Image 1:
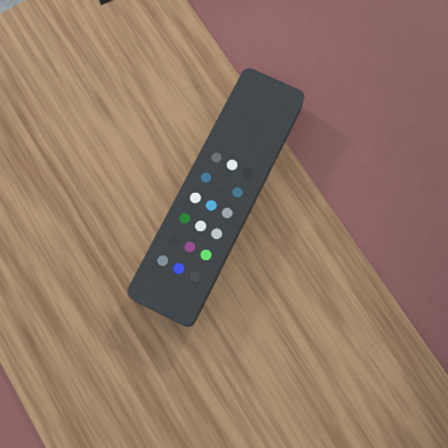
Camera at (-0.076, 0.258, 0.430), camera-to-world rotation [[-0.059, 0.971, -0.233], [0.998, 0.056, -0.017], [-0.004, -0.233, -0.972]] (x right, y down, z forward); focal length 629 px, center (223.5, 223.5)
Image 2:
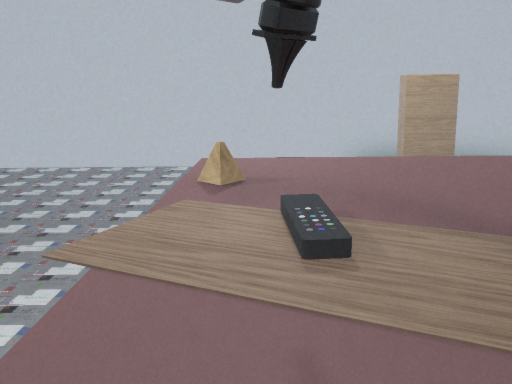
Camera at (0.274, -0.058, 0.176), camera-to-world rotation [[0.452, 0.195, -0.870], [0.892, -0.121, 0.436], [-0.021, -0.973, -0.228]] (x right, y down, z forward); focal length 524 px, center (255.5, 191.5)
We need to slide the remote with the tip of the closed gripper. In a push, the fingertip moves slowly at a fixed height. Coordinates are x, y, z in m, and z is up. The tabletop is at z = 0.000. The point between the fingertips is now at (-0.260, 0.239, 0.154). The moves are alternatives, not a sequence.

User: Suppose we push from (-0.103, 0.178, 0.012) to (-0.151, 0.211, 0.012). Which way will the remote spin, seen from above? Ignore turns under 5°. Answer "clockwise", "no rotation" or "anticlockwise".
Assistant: no rotation

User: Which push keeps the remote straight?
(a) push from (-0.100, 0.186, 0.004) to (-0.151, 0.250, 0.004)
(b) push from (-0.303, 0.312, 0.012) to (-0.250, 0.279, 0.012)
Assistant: (b)

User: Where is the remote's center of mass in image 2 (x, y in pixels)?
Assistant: (310, 221)

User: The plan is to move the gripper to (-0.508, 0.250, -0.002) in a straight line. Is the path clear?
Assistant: No

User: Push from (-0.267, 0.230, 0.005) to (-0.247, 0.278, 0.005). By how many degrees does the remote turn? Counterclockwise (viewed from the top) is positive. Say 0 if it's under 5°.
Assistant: -23

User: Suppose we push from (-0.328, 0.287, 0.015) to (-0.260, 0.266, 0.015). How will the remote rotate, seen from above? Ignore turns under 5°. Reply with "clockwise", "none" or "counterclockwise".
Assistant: none

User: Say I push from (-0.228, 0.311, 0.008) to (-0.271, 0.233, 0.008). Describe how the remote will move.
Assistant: It slides, and turns counterclockwise by about 35° (seen from above).

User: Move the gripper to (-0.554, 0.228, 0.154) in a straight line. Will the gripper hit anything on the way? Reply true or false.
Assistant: false

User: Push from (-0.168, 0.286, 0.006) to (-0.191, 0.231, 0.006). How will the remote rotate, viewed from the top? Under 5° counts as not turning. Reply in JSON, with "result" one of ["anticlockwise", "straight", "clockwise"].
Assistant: {"result": "clockwise"}

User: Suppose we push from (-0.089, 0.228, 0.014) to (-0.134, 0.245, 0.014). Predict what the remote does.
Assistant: It slides along with almost no turn.

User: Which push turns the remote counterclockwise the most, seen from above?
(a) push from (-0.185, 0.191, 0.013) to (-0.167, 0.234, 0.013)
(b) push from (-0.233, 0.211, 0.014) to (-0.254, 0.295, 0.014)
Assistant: (a)

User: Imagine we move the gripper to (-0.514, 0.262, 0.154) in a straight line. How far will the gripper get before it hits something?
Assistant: All the way

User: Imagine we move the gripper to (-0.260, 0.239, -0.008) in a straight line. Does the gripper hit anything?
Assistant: Yes.

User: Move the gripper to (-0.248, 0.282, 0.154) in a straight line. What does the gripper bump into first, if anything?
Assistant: Nothing
